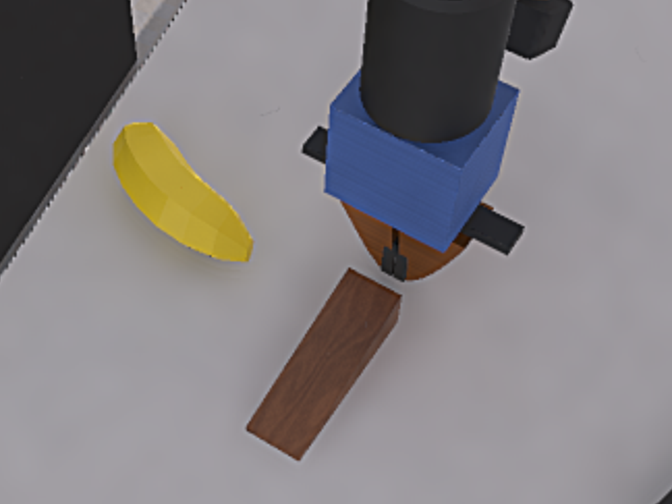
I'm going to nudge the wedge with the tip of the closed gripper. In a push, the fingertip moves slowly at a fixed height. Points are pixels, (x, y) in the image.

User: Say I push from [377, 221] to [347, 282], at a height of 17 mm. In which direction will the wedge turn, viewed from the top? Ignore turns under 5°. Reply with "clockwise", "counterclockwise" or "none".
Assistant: none
